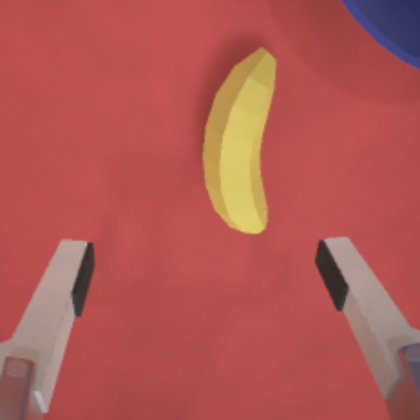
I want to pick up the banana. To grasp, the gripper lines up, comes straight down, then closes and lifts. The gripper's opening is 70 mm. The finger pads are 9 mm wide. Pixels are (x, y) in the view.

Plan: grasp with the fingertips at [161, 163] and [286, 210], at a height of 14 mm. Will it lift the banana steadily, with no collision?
No
